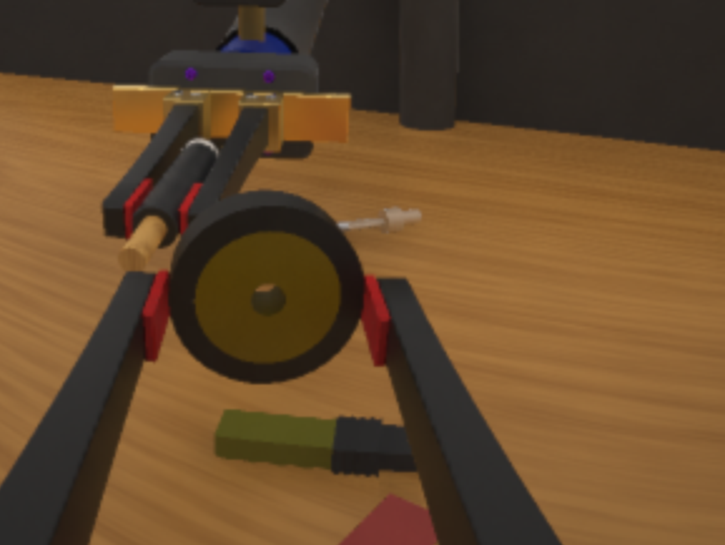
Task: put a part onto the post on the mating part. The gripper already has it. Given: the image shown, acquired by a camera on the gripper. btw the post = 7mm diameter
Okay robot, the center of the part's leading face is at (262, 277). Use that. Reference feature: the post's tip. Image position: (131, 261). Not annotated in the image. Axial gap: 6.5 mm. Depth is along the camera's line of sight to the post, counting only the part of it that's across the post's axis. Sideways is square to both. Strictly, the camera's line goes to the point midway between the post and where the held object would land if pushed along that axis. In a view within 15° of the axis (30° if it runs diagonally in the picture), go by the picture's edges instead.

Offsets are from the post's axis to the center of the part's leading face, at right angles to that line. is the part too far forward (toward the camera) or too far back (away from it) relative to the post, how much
too far forward, 15.0 mm

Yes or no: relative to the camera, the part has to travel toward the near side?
No

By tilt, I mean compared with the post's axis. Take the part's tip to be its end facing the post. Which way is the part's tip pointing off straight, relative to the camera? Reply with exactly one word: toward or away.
away

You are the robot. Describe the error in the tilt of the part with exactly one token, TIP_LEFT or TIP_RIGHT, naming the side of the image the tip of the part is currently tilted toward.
TIP_LEFT

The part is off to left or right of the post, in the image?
Right

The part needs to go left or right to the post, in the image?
Left
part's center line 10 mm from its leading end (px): (267, 296)
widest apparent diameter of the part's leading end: 183 px
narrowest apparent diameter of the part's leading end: 166 px
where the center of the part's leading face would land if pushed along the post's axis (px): (265, 263)
